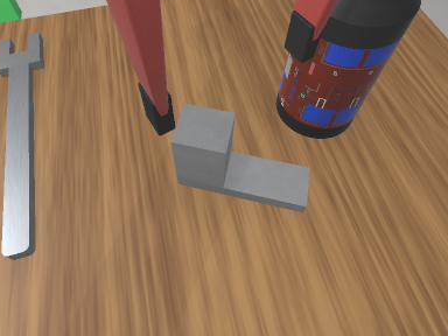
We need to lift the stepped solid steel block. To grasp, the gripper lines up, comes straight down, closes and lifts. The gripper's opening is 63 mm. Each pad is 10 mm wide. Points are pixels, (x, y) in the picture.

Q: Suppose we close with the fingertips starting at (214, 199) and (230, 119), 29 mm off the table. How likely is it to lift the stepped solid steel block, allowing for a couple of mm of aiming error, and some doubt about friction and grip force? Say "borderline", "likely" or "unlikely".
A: likely
